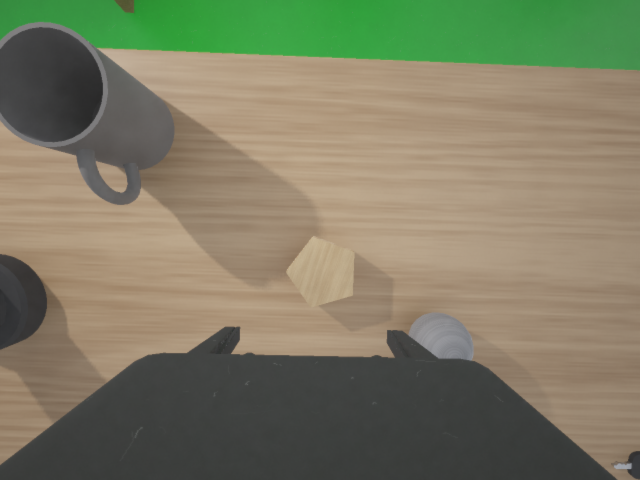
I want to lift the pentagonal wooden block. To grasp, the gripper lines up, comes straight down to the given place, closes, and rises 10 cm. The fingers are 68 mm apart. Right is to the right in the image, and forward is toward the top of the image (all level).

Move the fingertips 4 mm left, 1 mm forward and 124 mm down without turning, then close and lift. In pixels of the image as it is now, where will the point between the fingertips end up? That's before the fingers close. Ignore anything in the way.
(310, 276)

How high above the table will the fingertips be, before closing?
11 mm

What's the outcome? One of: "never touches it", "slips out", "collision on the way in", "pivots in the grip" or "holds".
collision on the way in

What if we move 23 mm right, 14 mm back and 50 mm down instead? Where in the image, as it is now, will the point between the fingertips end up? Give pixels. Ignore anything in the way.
(349, 322)

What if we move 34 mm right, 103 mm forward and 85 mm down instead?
(359, 155)
